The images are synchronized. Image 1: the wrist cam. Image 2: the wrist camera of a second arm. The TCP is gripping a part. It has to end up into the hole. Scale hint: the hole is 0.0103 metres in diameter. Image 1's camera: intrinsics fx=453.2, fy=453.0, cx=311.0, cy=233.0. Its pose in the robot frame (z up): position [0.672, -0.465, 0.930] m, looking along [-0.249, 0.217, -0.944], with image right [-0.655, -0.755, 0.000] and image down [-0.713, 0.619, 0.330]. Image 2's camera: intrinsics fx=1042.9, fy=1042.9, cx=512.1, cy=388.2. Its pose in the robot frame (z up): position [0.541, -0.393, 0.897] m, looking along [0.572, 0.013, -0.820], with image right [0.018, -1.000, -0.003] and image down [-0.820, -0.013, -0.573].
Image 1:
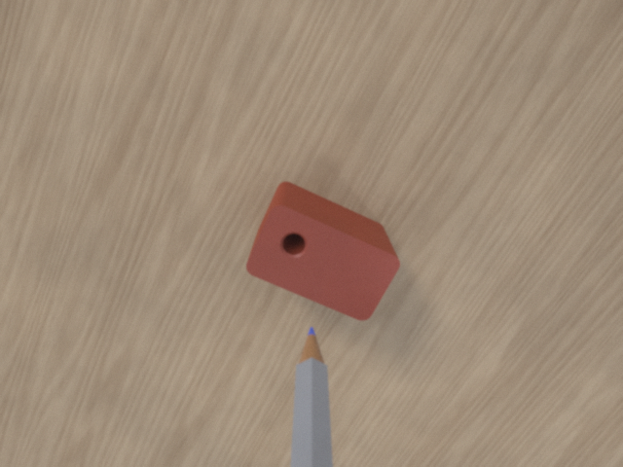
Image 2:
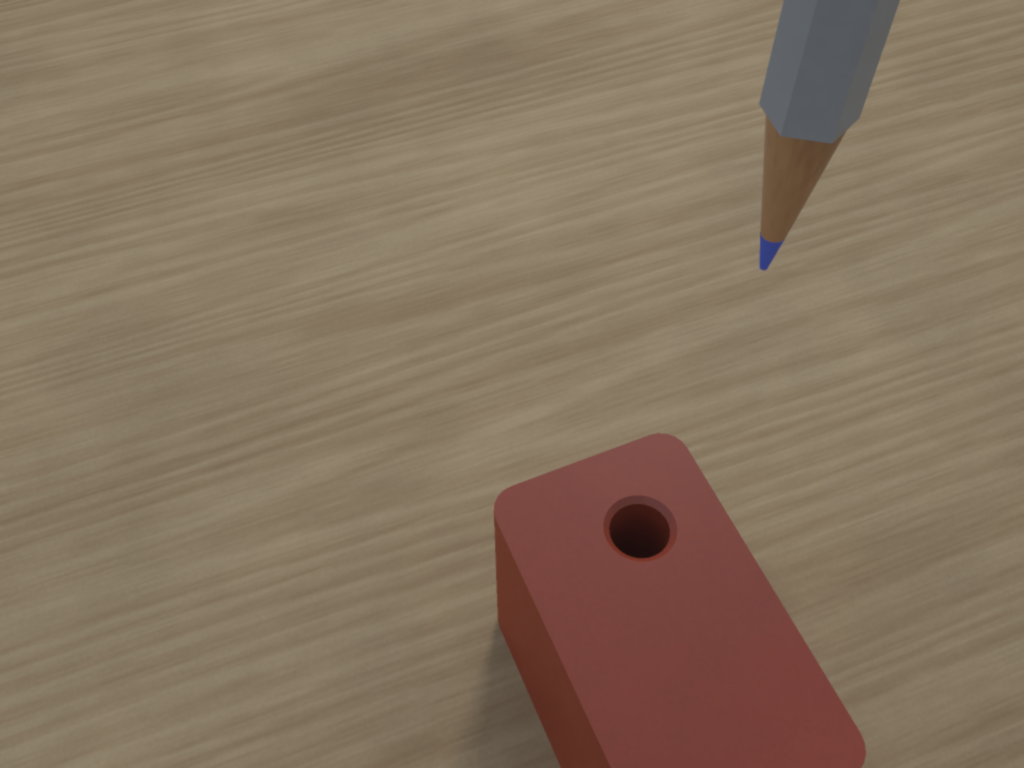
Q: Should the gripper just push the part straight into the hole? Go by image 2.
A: Not yet. Shift the part 7 mm left and 3 mm away from the camera. Then slide it straight in.

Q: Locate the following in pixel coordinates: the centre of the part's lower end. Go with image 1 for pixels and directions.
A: (311, 328)

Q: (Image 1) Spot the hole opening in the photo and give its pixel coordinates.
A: (293, 245)

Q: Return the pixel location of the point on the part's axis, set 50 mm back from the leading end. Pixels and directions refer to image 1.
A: (311, 462)

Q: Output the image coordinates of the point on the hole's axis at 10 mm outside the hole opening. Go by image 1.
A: (292, 253)

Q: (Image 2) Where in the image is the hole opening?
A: (640, 527)

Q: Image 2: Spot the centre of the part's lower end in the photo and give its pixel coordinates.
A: (763, 267)

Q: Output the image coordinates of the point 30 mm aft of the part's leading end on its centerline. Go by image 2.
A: (831, 33)

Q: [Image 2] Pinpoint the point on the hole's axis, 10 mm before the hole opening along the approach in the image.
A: (646, 498)

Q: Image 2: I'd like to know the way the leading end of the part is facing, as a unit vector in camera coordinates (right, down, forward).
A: [0.00, 0.57, 0.82]

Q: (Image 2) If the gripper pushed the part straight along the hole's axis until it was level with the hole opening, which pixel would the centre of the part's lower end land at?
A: (679, 555)

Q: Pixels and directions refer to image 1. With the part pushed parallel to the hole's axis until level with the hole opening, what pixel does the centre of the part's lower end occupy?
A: (311, 244)
